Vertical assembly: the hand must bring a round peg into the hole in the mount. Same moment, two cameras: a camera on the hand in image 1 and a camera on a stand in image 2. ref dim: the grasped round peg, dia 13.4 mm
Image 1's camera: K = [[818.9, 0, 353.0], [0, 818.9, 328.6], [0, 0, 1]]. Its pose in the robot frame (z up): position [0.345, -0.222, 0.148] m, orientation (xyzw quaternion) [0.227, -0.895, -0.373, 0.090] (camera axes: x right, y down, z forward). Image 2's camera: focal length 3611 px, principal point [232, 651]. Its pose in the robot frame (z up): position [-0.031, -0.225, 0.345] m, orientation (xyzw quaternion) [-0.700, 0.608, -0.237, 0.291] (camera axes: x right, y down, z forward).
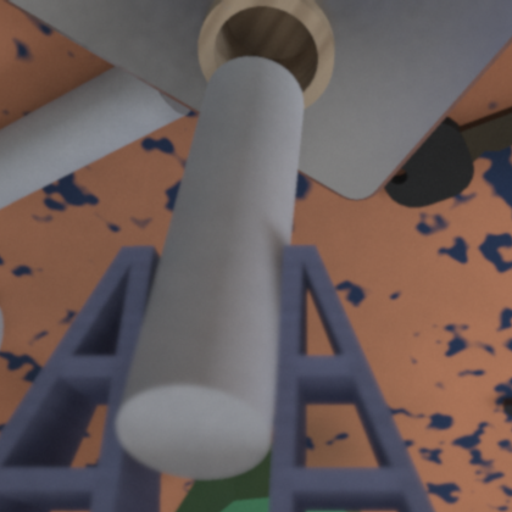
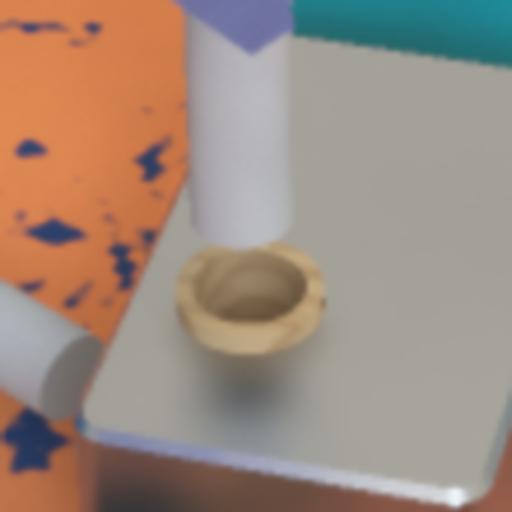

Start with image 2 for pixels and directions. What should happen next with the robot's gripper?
Move the round peg 0.8 mm to the right. Then push it straight in.
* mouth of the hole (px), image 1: [266, 57]
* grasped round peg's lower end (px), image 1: [254, 102]
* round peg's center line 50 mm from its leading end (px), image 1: [204, 376]
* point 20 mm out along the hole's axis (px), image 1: [253, 130]
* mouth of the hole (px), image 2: [249, 286]
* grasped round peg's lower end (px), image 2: [241, 215]
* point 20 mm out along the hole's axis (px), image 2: [246, 166]
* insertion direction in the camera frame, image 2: [0.02, 0.69, 0.72]
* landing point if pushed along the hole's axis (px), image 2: [243, 284]
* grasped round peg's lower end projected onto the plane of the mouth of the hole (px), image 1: [262, 61]
